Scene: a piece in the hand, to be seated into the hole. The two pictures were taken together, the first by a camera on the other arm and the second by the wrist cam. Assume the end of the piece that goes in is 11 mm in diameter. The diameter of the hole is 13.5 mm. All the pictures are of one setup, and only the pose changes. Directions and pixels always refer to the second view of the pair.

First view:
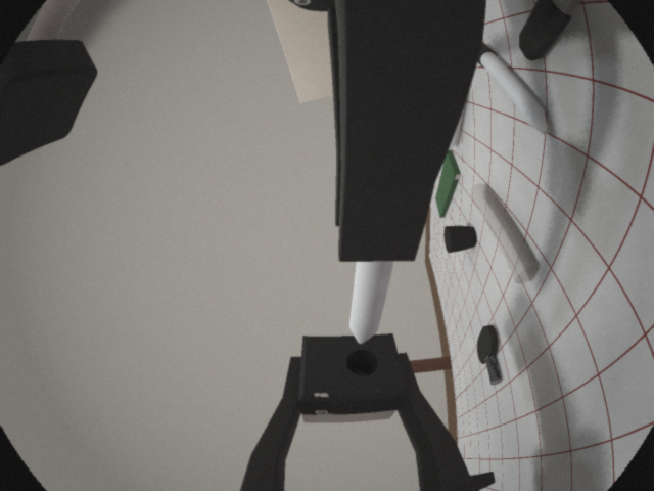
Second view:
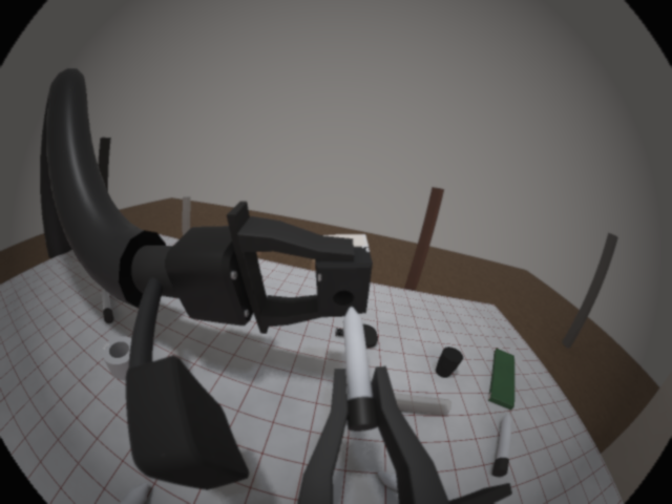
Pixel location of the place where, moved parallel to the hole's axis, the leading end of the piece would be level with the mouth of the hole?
[350, 296]

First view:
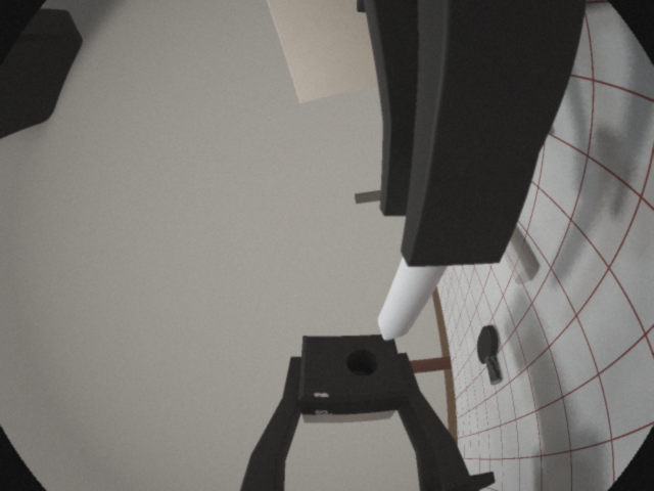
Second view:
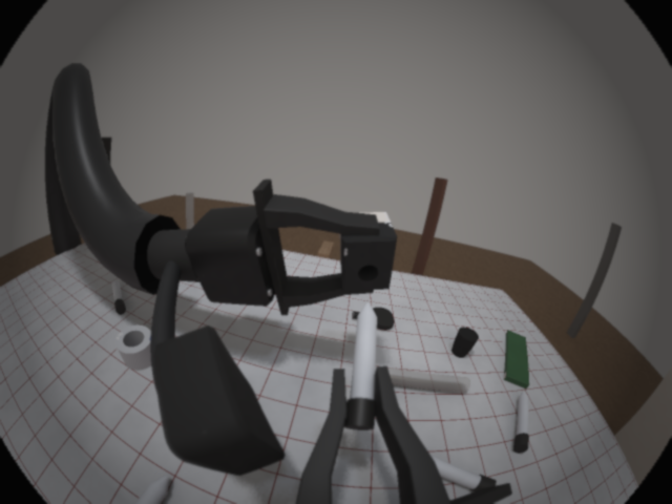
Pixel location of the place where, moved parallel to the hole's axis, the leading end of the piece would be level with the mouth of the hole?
[363, 279]
